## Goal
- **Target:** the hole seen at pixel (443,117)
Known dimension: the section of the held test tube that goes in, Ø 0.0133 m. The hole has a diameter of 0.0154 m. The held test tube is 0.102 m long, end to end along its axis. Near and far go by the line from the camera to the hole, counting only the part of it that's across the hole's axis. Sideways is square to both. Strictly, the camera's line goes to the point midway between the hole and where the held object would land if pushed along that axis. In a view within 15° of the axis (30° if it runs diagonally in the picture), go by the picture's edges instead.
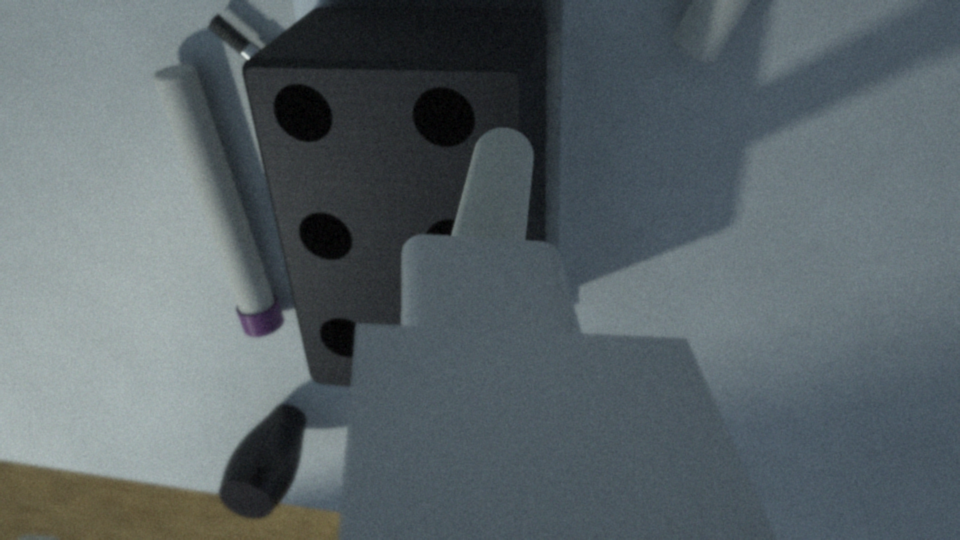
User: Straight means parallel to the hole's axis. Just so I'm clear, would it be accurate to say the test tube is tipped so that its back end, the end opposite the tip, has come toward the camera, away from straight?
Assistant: Yes
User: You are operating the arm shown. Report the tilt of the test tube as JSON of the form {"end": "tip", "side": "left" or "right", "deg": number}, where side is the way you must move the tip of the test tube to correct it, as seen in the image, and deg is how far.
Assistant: {"end": "tip", "side": "right", "deg": 3}
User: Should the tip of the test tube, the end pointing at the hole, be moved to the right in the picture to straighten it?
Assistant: Yes
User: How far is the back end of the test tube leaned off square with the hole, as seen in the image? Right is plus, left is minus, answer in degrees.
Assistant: 3°
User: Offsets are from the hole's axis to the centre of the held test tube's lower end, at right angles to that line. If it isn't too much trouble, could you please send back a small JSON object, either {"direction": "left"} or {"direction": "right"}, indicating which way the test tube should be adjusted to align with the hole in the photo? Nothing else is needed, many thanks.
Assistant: {"direction": "left"}
